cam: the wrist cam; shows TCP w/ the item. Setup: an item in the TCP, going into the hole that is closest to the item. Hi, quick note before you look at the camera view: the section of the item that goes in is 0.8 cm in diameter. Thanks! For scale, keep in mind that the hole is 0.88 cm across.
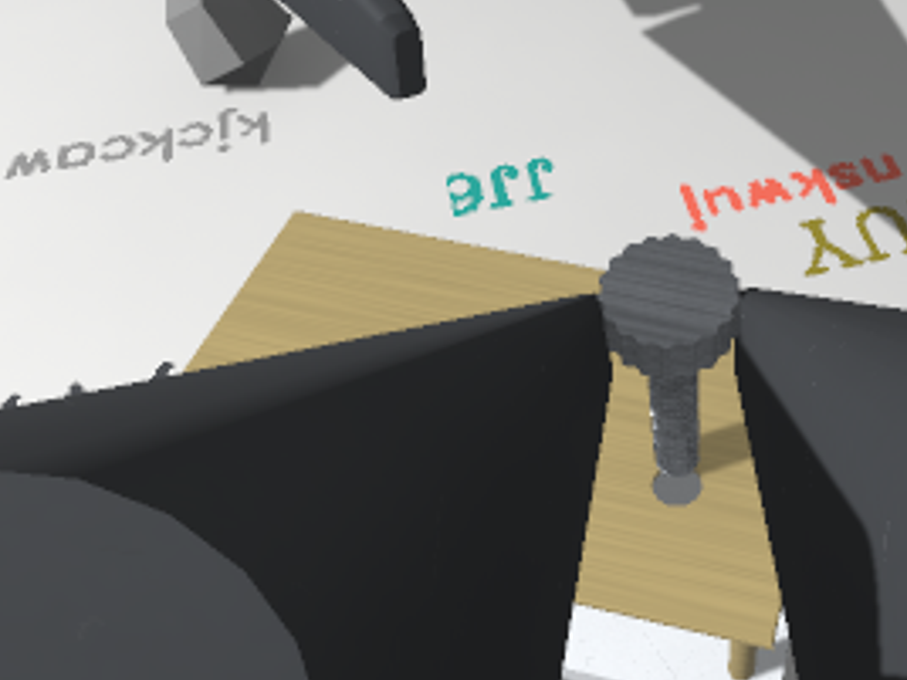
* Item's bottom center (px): (677, 458)
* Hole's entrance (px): (677, 484)
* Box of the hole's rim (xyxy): [652, 462, 702, 506]
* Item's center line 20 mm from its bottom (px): (674, 398)
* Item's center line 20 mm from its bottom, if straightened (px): (674, 392)
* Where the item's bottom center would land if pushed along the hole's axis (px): (677, 462)
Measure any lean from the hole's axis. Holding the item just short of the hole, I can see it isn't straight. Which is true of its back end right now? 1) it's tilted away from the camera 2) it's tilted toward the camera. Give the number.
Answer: 2
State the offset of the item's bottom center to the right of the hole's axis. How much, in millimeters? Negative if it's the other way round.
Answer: 0.2
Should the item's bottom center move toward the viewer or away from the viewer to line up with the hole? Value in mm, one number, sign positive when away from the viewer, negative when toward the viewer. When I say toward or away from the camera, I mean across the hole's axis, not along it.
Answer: -4.4
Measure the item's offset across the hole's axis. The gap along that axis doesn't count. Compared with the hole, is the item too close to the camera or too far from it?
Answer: Too far
